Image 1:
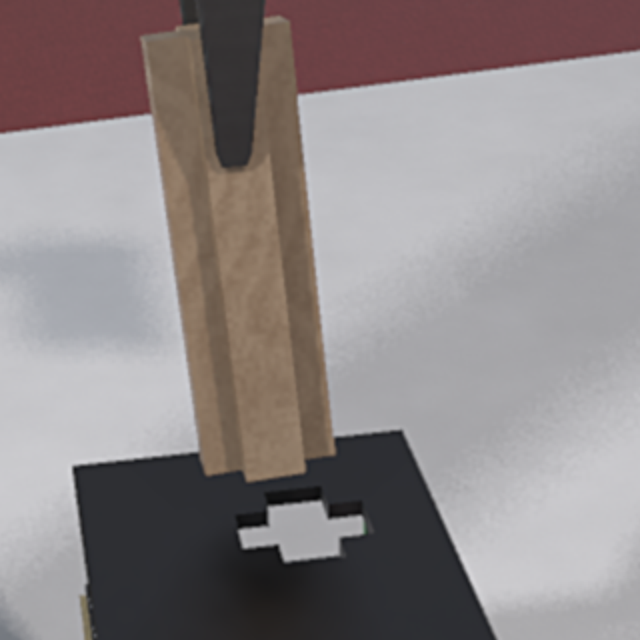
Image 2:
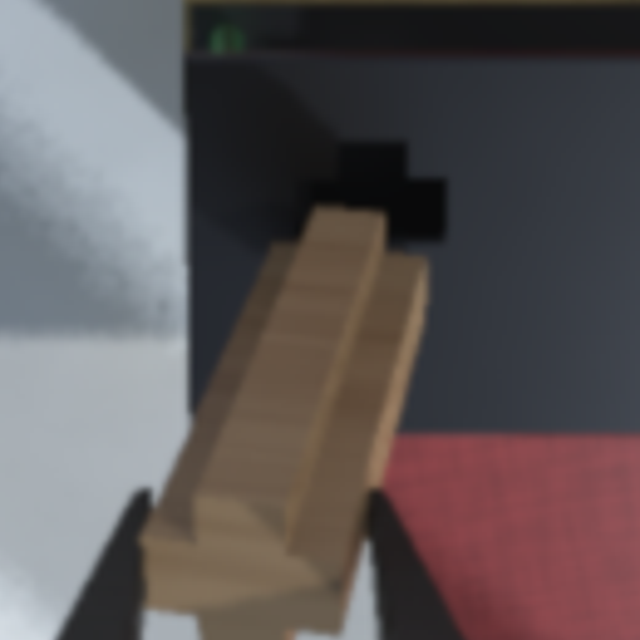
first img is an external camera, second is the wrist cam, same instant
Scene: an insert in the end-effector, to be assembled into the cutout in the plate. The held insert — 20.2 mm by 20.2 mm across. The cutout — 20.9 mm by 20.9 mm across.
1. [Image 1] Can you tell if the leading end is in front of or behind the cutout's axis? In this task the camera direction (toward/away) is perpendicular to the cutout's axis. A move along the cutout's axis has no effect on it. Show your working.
Image 1: leading end at [266, 455], cutout at [303, 523]
Image 2: leading end at [349, 279], cutout at [371, 210]
Let g be the gap along the axis, d the offset away from image 1's camera, and s the offset to the right in image 1
s ≈ -5.6 mm
In image 1 it looks 10.8 mm out along the axis: 0.83 g + 0.56 d + 0.01 s = 10.8
In image 2 it looks -4.4 mm across the axis (right is positive): -0.95 d + 0.32 s = -4.4
Solving: g = 11.2 mm, d = 2.7 mm
Answer: Behind
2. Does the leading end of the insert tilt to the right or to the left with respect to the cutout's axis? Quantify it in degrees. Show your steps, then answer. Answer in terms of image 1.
Leading end at [266, 455]
30 mm back along its center line: [243, 267]
If it were straight, that would be at [261, 280]
The difference has a component of 18.2 px to the left
At about 6.76 px/mm, that's 18.2 / 6.76 = 2.7 mm
Its rear end leans asin(2.7 / 30) = 5° that way, so its leading end points to the right
Answer: Right, 5°
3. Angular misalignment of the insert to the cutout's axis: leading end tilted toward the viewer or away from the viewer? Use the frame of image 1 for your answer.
Toward
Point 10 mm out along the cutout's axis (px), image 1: [302, 470]
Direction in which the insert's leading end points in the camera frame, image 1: [0.12, 0.90, 0.41]
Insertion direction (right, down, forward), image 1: [0.04, 0.81, 0.59]
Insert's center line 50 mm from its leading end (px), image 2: [270, 502]
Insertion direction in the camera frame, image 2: [0.01, -0.32, 0.95]
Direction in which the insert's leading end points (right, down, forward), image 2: [0.22, -0.36, 0.91]
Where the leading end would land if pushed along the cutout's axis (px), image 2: [345, 244]
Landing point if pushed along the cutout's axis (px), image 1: [268, 515]
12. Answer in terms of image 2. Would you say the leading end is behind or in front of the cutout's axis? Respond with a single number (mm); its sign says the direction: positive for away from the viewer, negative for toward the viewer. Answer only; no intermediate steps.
4.5
